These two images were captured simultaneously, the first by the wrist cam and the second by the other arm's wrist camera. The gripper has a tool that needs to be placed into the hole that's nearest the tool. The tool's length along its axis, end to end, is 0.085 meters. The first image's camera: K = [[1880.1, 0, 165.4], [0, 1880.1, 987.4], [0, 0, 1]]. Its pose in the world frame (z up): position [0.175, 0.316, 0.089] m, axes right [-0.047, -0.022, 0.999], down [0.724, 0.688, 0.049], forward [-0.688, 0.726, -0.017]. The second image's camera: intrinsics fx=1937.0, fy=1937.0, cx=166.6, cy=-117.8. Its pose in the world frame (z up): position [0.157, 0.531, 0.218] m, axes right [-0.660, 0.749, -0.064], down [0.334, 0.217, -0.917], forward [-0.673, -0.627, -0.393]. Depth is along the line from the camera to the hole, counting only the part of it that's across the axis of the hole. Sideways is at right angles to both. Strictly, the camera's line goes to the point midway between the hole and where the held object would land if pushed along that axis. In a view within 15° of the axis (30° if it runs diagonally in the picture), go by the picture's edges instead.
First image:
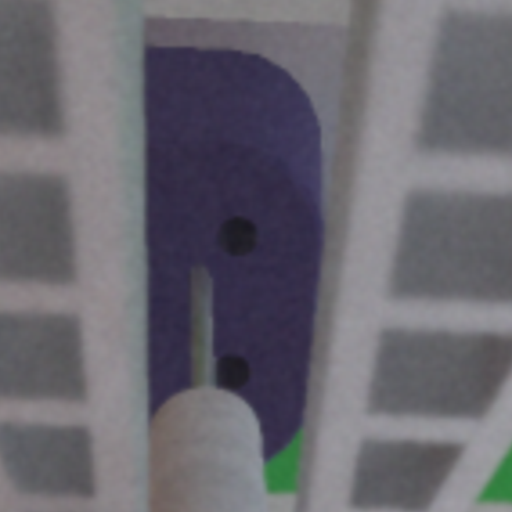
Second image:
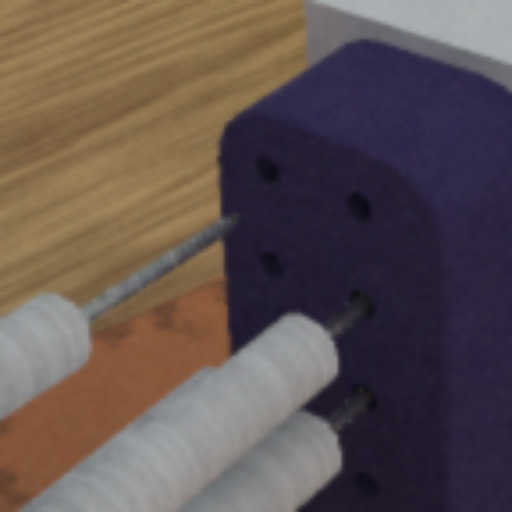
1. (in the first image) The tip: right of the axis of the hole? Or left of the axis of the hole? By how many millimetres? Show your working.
Tip at [198, 262], hole at [238, 236]
Gap along the axis ≈ 5.4 mm
Pushed straight in, it lands at [200, 236]
Its miss has a component of 37.8 px left
Scale that way ≈ 10.41 px/mm
Offset = 37.8 / 10.41 = 3.6 mm
Final answer: Left, 3.6 mm

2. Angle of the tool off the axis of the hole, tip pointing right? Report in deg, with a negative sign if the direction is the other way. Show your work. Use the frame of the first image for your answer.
Tip at [198, 262]
30 mm back along its center line: [204, 427]
If it were straight, that would be at [185, 427]
The difference has a component of 18.7 px right
At about 12.03 px/mm, that's 18.7 / 12.03 = 1.6 mm
Its back end leans asin(1.6 / 30) = 3° that way, so its tip points left
Final answer: -3

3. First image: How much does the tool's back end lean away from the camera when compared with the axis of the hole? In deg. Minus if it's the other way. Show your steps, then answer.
If it were straight, the tool would be seen about 25° from end-on
It's seen about 25° from end-on
Its back end leans 25 - 25 = 0°
Final answer: 0

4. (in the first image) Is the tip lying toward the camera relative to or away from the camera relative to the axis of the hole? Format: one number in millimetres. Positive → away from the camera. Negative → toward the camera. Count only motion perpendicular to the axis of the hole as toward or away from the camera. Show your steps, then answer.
The first image: tip at [198, 262], hole at [238, 236]
The second image: tip at [242, 215], hole at [267, 170]
Let g be the gap along the axis, d the offset away from the first image's camera, and s the offset to the right in the first image
s ≈ -3.6 mm
In the first image it looks 2.3 mm out along the axis: 0.42 g + 0.91 d + 0.02 s = 2.3
In the second image it looks 5.7 mm out along the axis: 0.76 g - 0.46 d - 0.46 s = 5.7
Solving: g = 5.4 mm, d = 0.1 mm
Final answer: 0.1

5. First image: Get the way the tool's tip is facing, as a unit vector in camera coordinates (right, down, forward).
[0.00, -0.72, 0.69]

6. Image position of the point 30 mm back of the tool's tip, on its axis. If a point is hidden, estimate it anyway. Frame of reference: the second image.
[72, 323]

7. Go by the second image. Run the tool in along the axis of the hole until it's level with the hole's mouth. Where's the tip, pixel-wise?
[269, 196]

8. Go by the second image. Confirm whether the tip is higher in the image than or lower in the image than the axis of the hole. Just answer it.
Lower

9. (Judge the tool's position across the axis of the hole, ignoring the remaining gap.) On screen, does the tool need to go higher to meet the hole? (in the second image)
Yes
